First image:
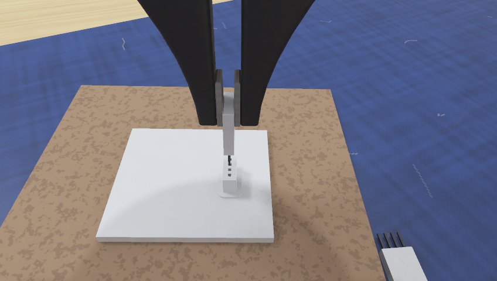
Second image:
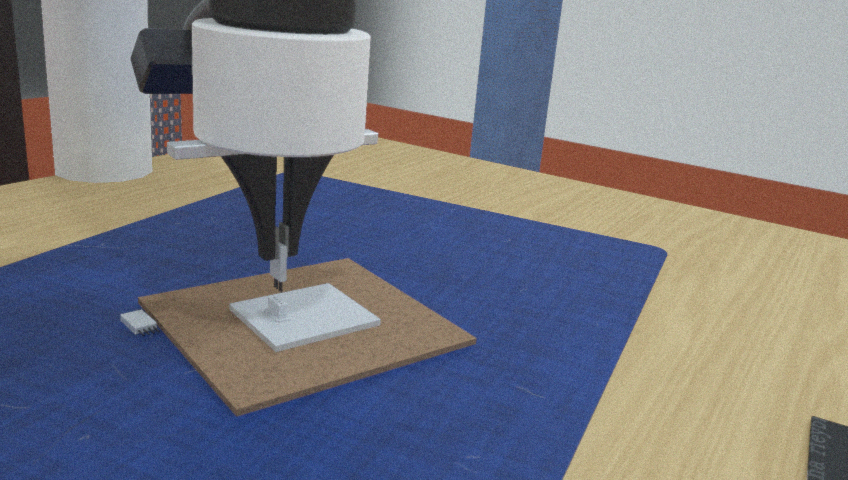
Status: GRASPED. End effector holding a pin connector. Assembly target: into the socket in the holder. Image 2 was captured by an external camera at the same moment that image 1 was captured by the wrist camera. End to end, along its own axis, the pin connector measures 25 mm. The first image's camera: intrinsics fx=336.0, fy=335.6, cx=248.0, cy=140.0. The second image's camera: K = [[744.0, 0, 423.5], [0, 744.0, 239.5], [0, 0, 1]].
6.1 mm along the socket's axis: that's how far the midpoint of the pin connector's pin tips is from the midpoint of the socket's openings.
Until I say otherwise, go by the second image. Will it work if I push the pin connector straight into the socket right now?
Yes. It's lined up and straight, so slide it straight in.
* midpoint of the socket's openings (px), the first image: [229, 166]
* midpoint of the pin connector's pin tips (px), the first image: [229, 156]
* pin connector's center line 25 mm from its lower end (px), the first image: [228, 103]
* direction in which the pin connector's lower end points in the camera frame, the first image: [-0.03, 0.69, 0.72]
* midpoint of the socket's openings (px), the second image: [277, 300]
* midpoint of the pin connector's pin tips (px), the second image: [278, 289]
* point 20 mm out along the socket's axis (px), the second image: [278, 264]
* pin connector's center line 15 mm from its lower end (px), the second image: [278, 262]
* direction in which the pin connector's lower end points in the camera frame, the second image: [-0.07, 0.94, 0.33]
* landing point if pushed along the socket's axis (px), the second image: [277, 300]
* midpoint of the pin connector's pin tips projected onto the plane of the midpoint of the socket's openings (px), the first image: [229, 166]
